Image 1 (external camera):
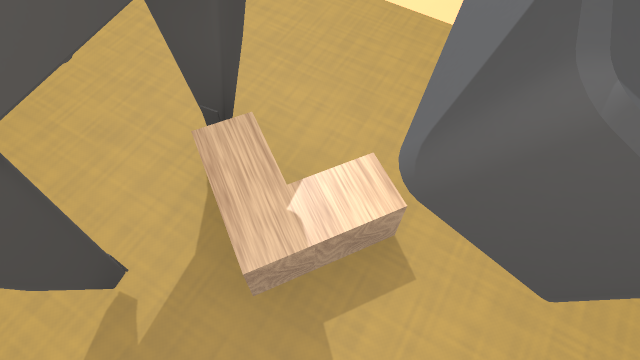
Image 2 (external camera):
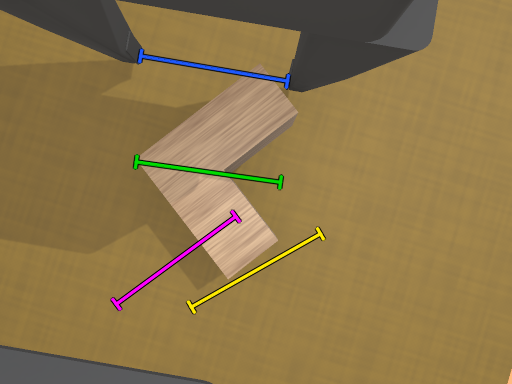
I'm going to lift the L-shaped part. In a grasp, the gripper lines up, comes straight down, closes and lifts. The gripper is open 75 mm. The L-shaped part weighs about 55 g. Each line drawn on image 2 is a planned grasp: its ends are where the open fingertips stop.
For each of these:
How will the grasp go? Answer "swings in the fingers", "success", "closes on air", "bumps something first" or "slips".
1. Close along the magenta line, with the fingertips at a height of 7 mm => bumps something first
